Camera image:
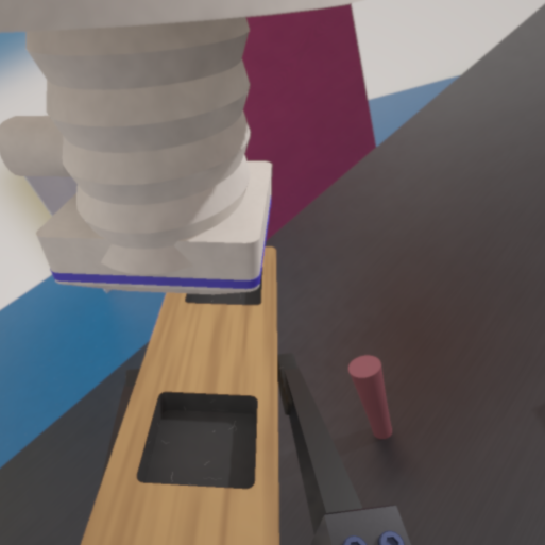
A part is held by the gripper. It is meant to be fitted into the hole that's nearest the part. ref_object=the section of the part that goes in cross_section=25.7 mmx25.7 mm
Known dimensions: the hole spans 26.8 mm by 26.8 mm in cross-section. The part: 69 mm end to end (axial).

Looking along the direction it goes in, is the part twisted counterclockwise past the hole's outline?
No.
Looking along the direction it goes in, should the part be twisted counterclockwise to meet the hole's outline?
Yes.
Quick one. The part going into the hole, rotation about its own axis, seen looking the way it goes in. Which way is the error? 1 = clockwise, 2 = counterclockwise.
1
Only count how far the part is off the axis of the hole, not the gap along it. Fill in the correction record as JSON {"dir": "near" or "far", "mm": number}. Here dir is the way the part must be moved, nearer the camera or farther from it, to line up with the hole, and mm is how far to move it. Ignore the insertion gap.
{"dir": "far", "mm": 3.3}
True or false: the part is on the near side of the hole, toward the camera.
True
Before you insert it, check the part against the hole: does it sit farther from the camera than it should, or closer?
Closer
